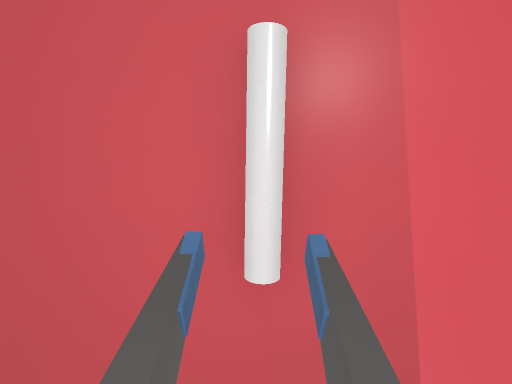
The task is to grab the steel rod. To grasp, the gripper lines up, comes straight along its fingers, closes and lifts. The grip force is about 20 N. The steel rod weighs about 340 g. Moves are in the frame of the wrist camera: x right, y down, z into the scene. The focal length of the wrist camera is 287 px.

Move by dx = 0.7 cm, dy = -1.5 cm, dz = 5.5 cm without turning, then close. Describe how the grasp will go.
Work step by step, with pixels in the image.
Open fingertips: (235, 199) and (301, 201)
Their height above the table: 1.0 cm
Way in: clear.
The fingers overlap it by 1.3 cm from their tips.
Width at the pads: 1.9 cm
Once gripped, the pads press on it head-on.
Weight: about 340 g
Center of mass: (264, 160)
The pads can hold that.
Answer: It's held firmly, and lifts cleanly.

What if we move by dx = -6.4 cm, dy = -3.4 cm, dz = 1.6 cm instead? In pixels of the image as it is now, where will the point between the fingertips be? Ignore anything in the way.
(102, 157)

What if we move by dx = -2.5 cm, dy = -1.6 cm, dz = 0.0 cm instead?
(185, 200)
